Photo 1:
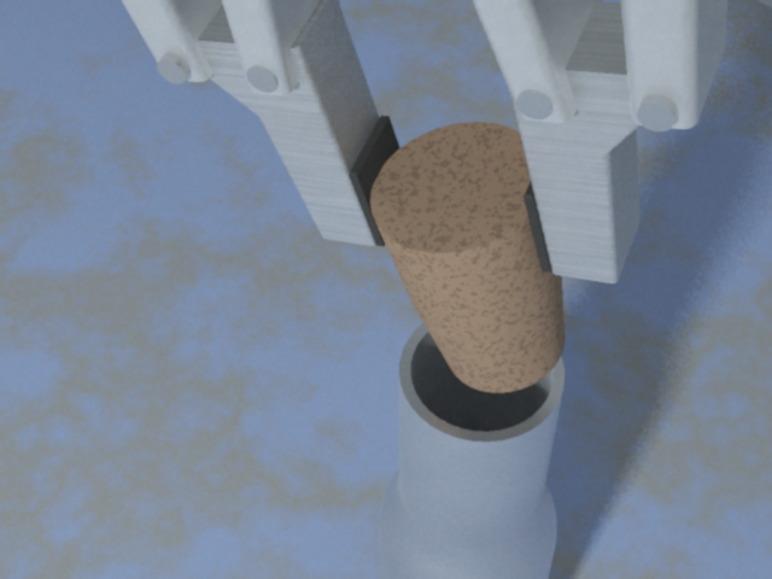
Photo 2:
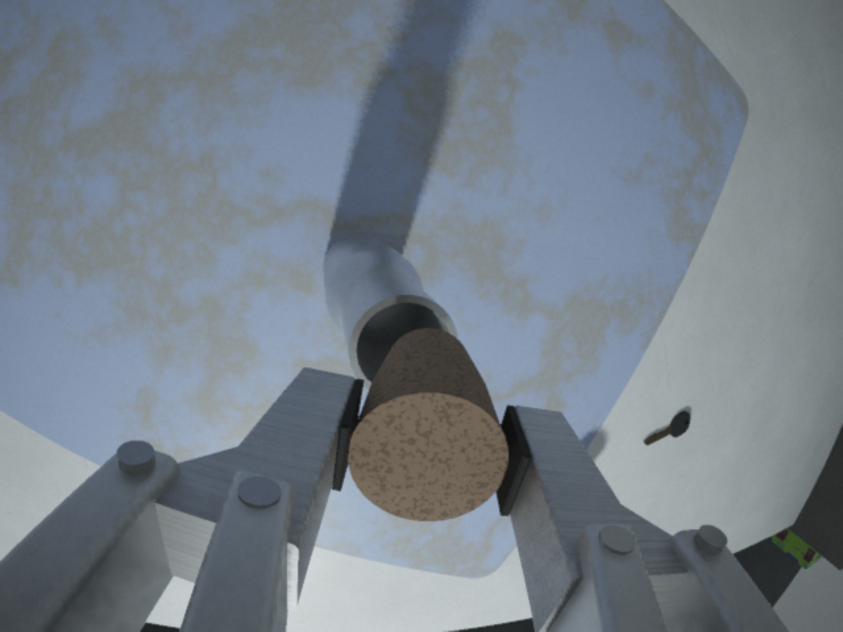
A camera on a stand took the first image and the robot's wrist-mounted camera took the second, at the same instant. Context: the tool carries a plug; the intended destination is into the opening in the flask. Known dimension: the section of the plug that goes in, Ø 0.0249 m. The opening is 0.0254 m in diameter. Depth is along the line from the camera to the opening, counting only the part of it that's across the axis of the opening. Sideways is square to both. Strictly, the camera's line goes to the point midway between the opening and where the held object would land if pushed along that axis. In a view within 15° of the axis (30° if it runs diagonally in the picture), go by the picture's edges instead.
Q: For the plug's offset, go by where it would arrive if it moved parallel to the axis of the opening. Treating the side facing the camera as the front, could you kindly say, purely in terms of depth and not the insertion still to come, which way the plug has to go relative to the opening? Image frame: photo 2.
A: Toward the front
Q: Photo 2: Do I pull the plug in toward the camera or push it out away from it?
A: Pull it in toward the camera, 3 mm.
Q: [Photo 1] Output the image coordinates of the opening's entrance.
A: (481, 370)
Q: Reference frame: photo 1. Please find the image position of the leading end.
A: (505, 342)
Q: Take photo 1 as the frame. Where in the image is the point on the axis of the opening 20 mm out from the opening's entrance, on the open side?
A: (487, 302)
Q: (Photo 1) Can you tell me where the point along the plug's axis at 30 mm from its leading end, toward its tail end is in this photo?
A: (469, 226)
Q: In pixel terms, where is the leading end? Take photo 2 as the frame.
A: (428, 368)
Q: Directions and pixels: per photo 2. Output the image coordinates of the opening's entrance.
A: (404, 349)
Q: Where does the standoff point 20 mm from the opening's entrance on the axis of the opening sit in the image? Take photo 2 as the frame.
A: (422, 380)
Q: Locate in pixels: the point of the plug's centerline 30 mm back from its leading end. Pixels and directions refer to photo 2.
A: (428, 434)
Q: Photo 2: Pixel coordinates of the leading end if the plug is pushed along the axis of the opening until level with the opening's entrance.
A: (418, 352)
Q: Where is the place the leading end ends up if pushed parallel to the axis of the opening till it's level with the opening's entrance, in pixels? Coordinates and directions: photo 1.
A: (500, 378)
